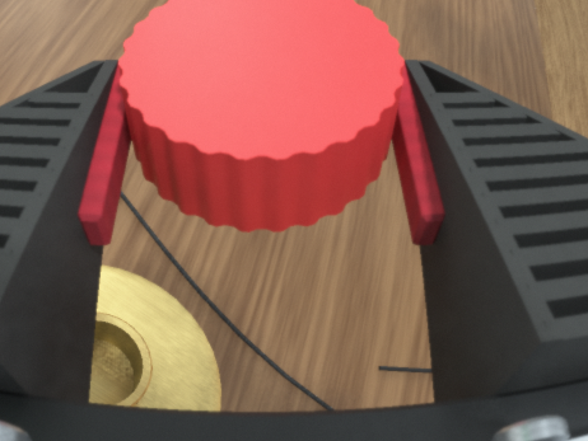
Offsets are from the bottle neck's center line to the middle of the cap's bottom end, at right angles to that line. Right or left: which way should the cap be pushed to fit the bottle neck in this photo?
It should be pushed to the left.

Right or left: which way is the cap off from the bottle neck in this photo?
It's off to the right.

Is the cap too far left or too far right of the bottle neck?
right

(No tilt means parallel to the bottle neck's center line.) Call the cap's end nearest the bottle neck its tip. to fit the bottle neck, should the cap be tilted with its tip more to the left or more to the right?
left

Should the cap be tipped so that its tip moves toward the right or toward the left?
Its tip should move toward the left.

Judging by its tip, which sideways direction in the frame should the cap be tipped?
Left

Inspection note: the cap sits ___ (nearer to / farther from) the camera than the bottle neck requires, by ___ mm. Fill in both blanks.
Farther from, 12.0 mm
